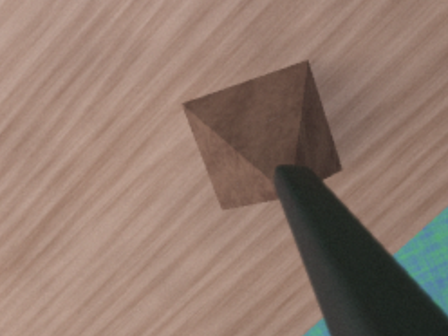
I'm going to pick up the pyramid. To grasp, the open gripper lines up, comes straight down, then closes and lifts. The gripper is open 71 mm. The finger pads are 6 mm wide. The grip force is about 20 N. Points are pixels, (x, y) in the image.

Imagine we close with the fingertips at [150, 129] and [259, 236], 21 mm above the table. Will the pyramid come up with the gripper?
No.
